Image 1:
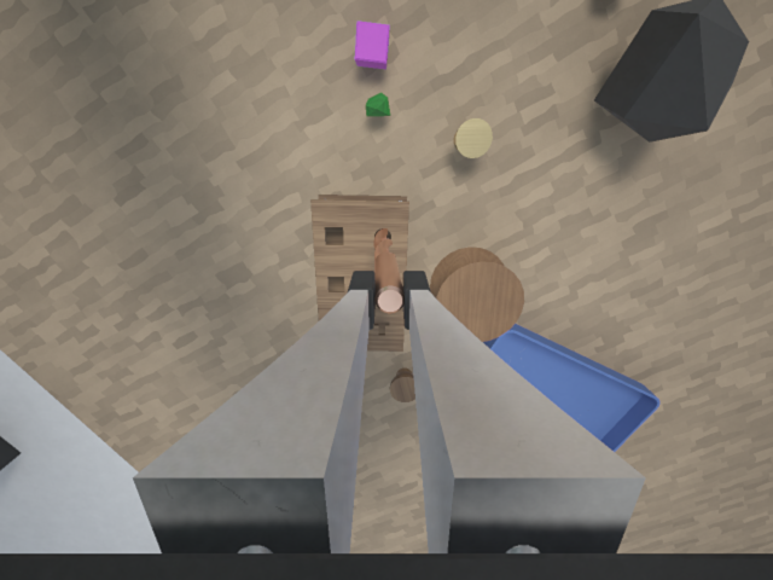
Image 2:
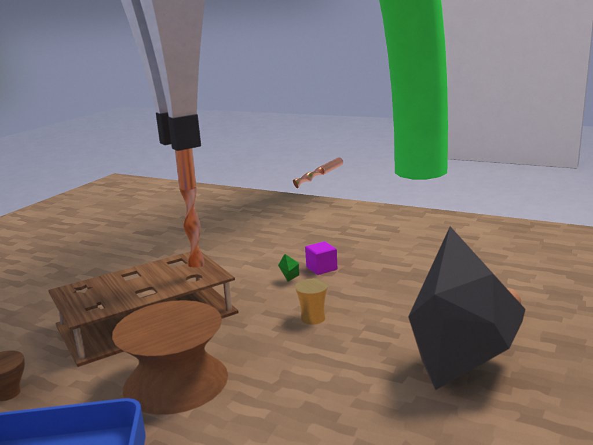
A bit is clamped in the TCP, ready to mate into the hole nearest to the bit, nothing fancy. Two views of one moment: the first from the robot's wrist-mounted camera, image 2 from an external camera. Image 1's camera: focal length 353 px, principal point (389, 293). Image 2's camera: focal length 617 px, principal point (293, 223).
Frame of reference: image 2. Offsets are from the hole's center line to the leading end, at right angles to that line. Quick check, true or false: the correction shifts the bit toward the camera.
True
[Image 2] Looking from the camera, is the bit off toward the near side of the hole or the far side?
Far side
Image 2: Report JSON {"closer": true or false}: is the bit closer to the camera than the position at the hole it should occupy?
{"closer": false}
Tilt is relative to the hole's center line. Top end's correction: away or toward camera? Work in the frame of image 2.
away
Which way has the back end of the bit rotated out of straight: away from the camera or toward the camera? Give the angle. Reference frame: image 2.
Toward the camera, 2.5°
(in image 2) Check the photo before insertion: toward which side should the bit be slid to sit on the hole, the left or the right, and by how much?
The left, 3.0 mm
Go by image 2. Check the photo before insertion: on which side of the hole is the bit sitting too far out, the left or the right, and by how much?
The right, 3.0 mm
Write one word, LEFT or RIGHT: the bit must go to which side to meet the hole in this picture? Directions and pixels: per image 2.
LEFT
